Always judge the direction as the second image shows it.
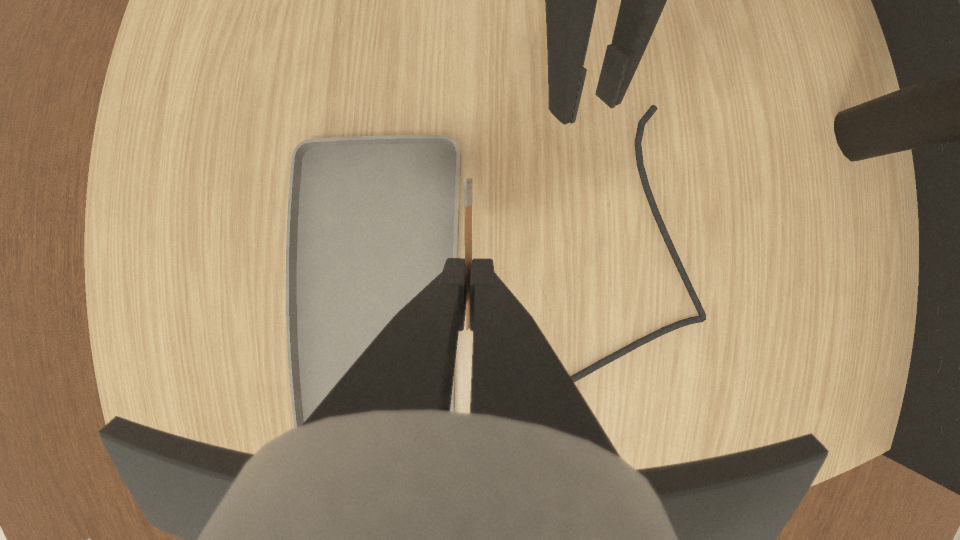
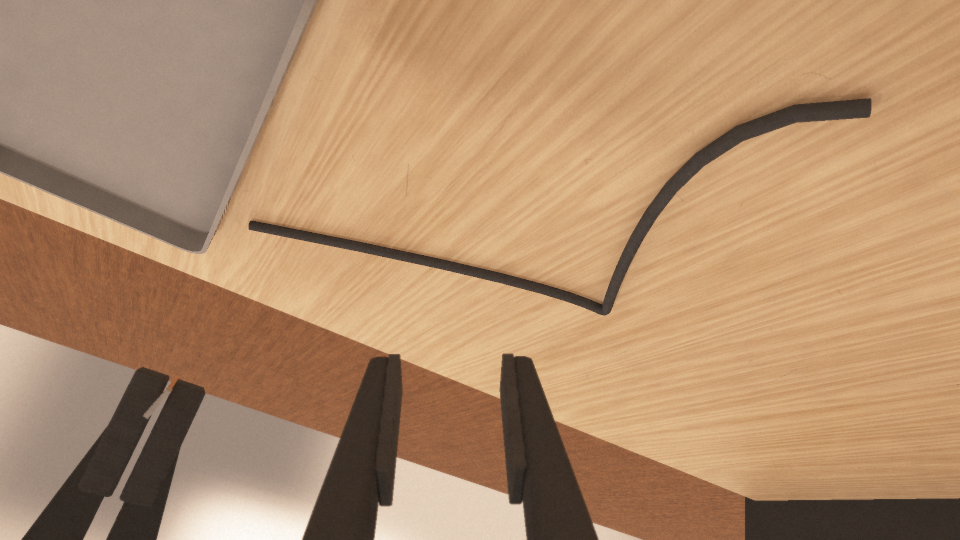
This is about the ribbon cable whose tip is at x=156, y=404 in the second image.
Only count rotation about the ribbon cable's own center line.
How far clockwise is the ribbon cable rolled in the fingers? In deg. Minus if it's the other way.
16
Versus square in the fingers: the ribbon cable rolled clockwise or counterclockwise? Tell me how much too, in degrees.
16 deg clockwise
